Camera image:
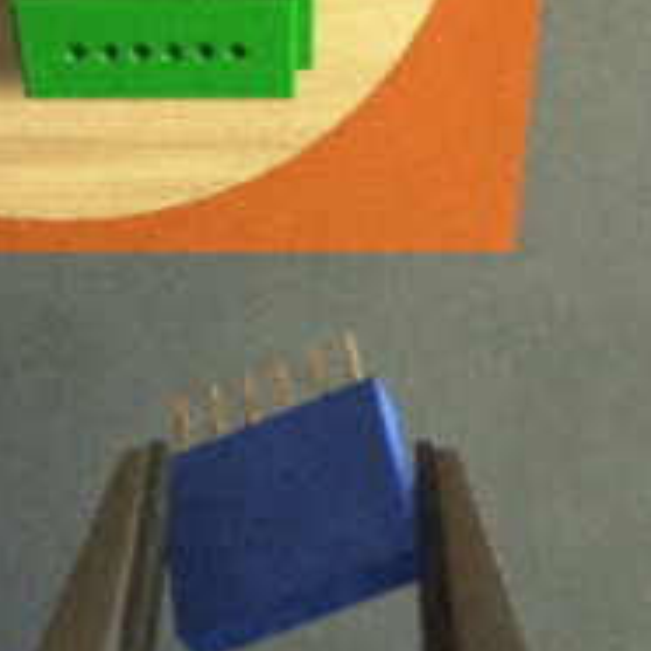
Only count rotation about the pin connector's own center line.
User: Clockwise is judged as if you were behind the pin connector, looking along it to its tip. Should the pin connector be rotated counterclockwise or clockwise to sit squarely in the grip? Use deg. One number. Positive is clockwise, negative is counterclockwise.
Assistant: 22
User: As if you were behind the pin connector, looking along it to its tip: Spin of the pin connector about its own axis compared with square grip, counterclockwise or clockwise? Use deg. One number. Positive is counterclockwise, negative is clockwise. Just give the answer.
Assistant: 22
